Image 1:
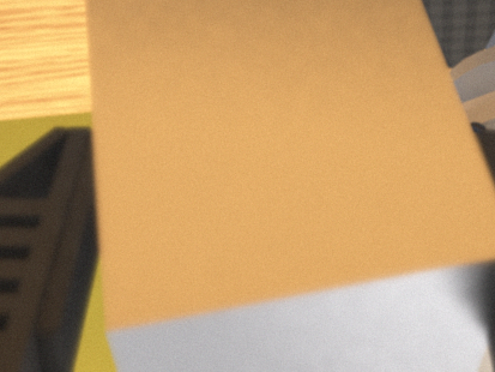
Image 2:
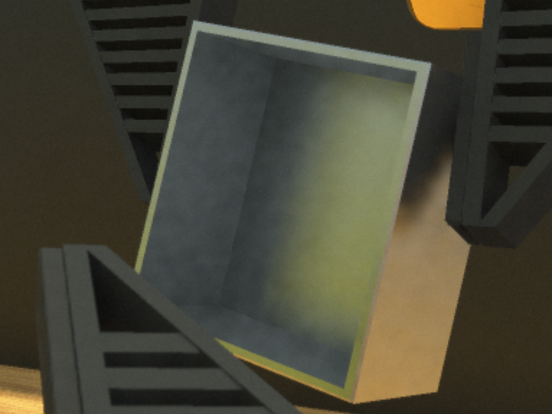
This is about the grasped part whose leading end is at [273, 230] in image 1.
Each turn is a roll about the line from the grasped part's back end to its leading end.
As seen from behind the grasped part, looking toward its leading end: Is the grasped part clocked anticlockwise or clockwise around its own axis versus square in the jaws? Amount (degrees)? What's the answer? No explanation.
Anticlockwise, 11°

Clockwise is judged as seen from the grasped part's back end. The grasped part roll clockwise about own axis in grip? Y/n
No

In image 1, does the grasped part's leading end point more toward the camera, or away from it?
Away
